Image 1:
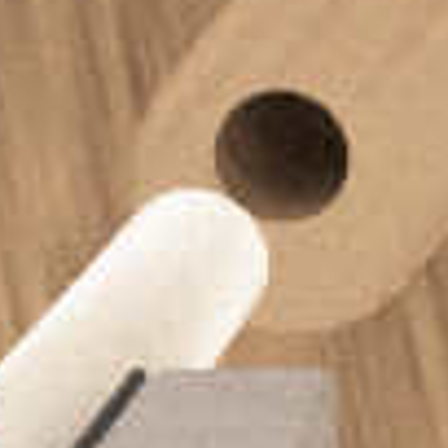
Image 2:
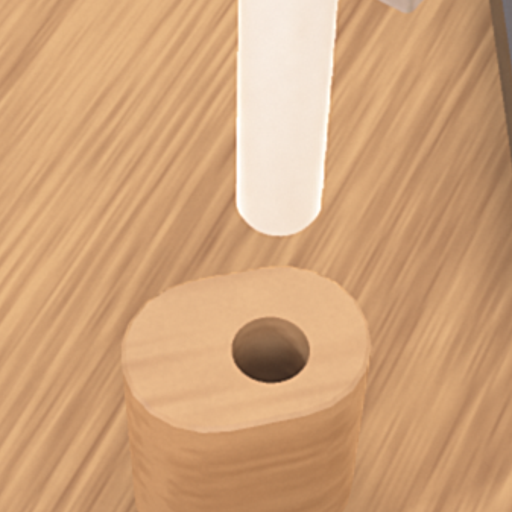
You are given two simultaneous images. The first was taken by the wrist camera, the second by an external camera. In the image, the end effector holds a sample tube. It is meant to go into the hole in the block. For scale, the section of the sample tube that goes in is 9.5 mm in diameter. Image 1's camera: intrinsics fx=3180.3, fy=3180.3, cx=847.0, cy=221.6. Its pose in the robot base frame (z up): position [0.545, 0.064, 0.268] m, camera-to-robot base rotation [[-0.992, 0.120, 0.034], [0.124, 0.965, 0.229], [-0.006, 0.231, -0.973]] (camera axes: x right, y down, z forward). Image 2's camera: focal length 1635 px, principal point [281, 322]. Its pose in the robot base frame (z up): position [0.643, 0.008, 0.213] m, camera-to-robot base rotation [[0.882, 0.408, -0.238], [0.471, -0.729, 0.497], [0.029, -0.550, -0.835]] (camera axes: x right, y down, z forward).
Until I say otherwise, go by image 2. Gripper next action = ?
It's lined up and straight, so push it straight in.
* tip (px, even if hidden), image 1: [197, 257]
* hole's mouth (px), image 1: [281, 156]
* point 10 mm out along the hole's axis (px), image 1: [256, 186]
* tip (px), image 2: [278, 205]
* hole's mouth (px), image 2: [270, 349]
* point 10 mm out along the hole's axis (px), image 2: [272, 305]
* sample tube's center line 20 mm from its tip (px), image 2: [284, 84]
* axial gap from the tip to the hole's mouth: 30.0 mm
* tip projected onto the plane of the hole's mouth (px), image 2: [271, 349]
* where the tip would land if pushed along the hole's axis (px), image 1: [280, 159]
